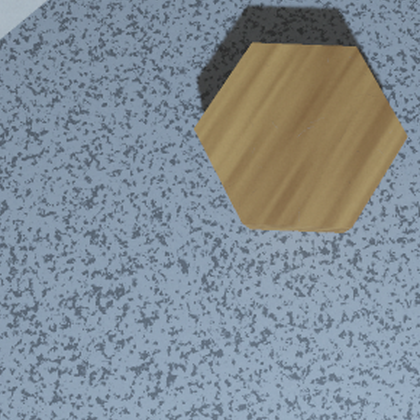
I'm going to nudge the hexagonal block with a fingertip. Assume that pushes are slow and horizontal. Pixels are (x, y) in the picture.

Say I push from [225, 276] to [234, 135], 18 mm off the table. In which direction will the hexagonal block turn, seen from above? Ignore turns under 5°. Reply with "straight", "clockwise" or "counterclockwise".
clockwise
